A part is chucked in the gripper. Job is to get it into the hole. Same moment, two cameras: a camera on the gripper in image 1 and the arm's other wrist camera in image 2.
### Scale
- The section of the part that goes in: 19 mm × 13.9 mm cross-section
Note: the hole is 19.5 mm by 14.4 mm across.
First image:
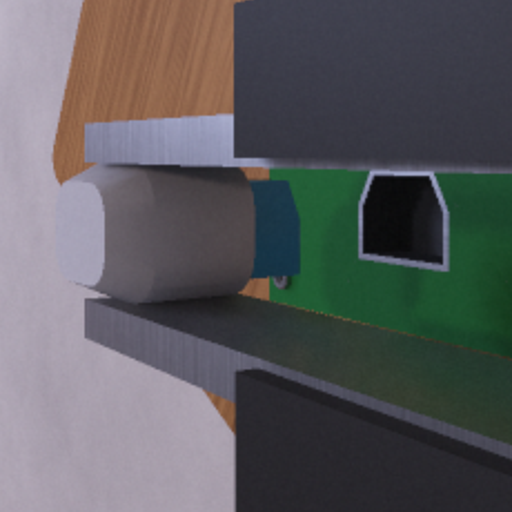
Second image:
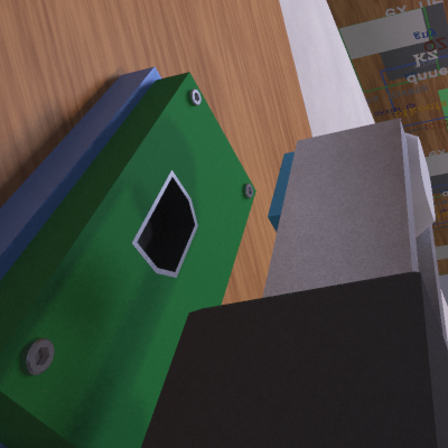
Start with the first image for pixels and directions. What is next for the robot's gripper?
It's lined up and straight, so guide it straight in.
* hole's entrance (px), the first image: (401, 217)
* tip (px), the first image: (263, 223)
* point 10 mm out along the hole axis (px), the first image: (356, 219)
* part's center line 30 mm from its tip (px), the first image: (90, 231)
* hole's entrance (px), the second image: (171, 227)
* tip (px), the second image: (287, 204)
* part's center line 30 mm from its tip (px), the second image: (418, 179)
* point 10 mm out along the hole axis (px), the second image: (210, 220)
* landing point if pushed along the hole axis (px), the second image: (171, 227)
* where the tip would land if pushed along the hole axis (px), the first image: (401, 217)

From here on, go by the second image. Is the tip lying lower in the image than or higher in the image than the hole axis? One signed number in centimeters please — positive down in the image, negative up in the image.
0.00

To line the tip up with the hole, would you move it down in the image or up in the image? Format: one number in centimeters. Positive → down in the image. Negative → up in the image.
0.00
